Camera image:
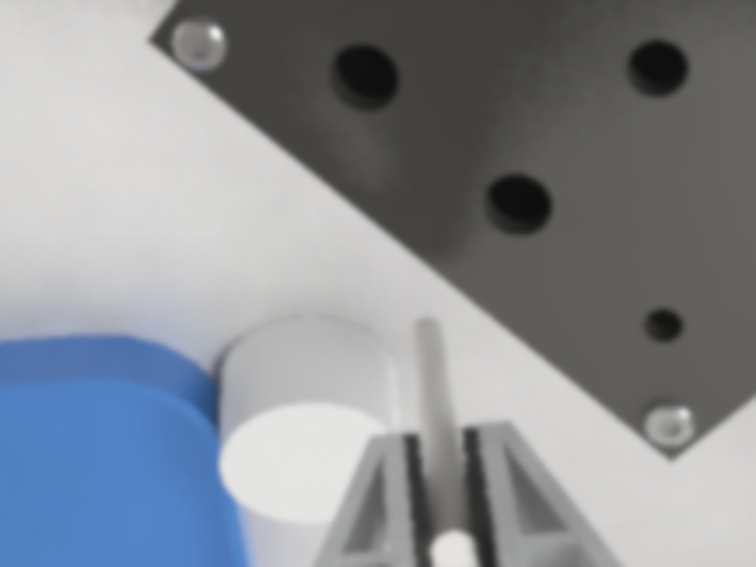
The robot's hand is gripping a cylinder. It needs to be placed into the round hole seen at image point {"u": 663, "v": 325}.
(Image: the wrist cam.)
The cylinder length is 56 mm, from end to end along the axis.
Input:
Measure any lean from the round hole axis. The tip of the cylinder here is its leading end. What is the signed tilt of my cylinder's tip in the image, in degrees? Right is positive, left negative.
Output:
-12.0°
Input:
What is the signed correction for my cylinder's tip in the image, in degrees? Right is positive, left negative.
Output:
12.0°
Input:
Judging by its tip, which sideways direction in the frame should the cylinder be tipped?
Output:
Right
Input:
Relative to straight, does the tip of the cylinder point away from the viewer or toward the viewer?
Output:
away
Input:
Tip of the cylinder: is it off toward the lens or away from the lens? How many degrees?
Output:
Away from the lens, 10.8°
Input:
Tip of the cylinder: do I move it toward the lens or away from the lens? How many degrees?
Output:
Toward the lens, 10.8°
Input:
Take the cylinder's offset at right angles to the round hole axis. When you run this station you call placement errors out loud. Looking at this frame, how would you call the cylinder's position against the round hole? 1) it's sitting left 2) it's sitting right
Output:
1
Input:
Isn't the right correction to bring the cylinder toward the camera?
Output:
Yes
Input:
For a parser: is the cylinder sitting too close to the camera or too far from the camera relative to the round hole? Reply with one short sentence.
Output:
It is too far from the camera.
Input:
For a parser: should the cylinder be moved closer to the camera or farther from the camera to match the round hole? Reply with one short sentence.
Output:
It should be moved closer to the camera.
